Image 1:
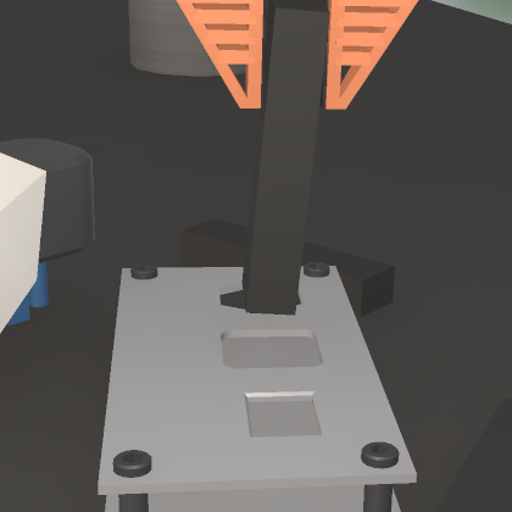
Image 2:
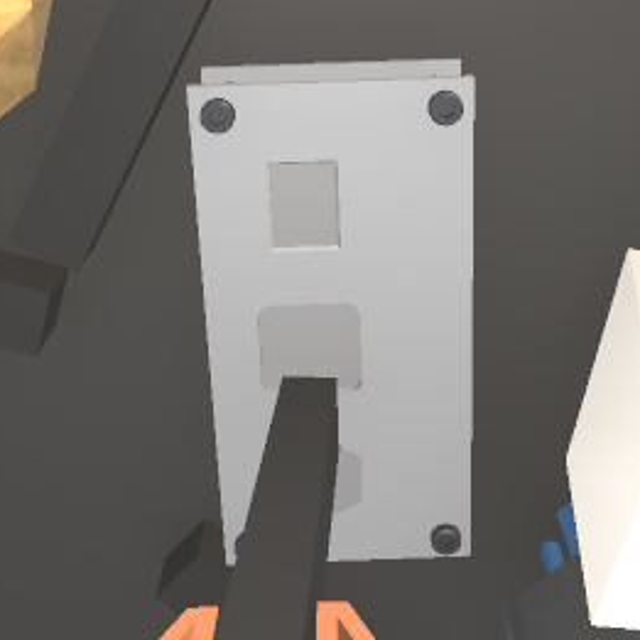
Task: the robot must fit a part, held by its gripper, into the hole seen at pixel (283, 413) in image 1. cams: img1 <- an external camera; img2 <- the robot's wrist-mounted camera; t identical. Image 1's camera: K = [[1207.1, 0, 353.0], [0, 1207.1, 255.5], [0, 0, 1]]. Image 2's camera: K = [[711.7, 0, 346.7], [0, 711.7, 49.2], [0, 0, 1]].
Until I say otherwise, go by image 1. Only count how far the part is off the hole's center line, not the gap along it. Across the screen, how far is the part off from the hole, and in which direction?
3.6 mm to the left

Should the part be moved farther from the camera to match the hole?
No

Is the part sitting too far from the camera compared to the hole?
Yes

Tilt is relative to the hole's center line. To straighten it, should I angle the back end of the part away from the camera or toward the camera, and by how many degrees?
Away from the camera, 4 degrees

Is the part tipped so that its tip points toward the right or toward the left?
Its tip points toward the left.

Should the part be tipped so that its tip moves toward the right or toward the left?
Its tip should move toward the right.

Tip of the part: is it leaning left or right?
Left.
